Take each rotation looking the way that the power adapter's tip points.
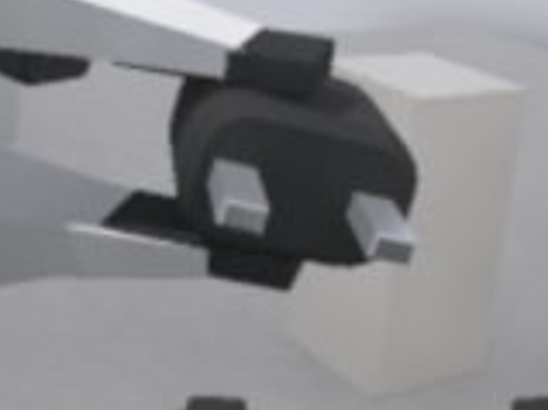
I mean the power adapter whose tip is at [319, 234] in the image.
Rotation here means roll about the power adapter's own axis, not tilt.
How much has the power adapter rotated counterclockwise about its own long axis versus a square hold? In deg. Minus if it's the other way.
+11
